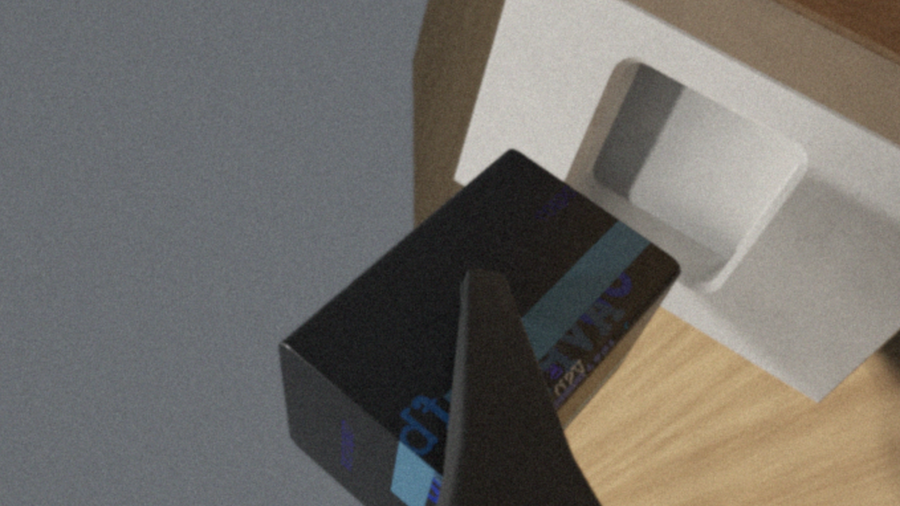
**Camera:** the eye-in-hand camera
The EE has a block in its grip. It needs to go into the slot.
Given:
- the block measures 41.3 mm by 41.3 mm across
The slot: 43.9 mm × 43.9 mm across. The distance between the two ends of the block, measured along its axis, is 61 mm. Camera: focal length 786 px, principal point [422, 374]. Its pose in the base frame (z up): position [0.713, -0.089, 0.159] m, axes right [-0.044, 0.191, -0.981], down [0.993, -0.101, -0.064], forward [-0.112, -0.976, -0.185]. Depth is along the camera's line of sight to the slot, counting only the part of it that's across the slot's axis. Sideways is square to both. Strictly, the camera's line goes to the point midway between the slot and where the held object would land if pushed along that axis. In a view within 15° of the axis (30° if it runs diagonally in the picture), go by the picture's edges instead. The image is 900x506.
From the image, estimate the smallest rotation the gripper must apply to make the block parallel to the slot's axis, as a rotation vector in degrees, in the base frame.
[-7, 2, 7]

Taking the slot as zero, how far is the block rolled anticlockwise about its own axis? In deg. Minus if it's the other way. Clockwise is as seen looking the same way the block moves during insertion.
0

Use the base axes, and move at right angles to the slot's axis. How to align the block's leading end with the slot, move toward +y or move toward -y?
+y

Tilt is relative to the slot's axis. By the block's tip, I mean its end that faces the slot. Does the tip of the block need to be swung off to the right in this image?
No.

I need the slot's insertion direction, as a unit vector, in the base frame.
[-0.69, -0.38, -0.61]

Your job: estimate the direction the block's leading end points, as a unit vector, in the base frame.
[-0.71, -0.22, -0.68]

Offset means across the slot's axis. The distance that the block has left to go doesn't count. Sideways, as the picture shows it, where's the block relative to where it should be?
Too far left

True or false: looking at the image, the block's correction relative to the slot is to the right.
True

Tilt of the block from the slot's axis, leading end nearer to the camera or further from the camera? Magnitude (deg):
Nearer, 10°

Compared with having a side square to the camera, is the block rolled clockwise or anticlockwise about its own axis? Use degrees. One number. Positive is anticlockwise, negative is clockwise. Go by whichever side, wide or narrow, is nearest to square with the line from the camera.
14
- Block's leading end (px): [565, 267]
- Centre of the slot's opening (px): [669, 183]
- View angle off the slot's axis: 35°
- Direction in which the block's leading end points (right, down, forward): [0.65, -0.64, 0.41]
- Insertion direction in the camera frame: [0.56, -0.61, 0.56]
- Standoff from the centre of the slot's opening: 43.4 mm
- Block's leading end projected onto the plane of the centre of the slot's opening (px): [647, 171]
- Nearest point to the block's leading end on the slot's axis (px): [590, 282]
